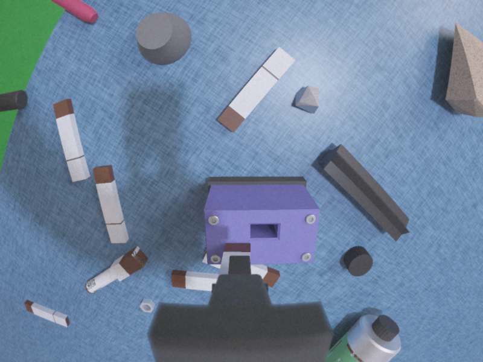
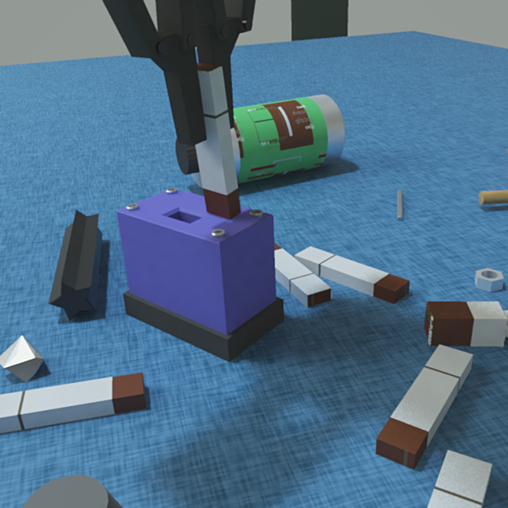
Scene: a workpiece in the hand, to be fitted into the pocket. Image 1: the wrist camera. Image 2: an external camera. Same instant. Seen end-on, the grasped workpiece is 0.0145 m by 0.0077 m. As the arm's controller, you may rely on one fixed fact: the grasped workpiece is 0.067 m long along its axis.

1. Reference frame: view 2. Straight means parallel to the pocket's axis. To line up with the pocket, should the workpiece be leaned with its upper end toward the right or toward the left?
Its upper end should be leaned toward the right.

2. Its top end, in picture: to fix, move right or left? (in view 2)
right

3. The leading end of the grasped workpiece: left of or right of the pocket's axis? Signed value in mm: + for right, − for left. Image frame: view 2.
18

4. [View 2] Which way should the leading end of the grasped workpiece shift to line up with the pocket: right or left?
left

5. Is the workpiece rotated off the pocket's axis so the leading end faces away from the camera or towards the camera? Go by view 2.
away

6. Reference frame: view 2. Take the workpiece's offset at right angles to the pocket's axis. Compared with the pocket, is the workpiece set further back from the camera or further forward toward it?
Further forward

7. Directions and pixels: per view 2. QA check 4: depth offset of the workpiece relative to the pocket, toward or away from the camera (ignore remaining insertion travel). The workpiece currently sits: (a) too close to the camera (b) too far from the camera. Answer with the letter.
a

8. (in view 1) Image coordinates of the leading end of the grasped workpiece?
(238, 248)

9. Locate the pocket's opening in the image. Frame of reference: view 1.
(264, 232)

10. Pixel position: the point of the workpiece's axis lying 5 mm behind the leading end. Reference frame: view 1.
(237, 252)

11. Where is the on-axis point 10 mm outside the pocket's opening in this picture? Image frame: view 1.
(265, 240)

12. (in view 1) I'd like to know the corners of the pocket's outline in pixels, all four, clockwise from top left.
(250, 225), (278, 225), (277, 238), (250, 239)

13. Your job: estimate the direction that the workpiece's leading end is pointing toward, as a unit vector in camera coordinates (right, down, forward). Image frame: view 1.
[0.03, -0.17, 0.99]

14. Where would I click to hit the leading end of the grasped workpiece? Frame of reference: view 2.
(223, 212)

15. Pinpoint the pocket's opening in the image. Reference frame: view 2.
(184, 215)

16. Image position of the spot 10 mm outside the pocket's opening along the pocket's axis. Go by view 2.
(182, 194)

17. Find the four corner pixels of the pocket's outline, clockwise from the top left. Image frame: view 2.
(165, 214), (179, 208), (203, 215), (189, 222)

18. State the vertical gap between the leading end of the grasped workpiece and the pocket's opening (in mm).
1 mm

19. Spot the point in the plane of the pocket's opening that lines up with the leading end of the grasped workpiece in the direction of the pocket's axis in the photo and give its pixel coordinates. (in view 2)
(224, 214)

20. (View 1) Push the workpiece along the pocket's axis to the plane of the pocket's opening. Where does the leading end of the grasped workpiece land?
(238, 248)

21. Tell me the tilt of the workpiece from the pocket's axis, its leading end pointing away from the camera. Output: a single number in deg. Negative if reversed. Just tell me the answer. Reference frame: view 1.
8

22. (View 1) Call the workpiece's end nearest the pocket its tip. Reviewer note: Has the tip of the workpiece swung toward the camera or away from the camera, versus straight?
The tip has swung 8° away from the camera.

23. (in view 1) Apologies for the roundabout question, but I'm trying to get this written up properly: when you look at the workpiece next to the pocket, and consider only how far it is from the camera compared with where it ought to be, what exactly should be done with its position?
Move it closer to the camera

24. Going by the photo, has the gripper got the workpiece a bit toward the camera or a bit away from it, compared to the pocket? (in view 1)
A bit away from the camera, 9 mm.
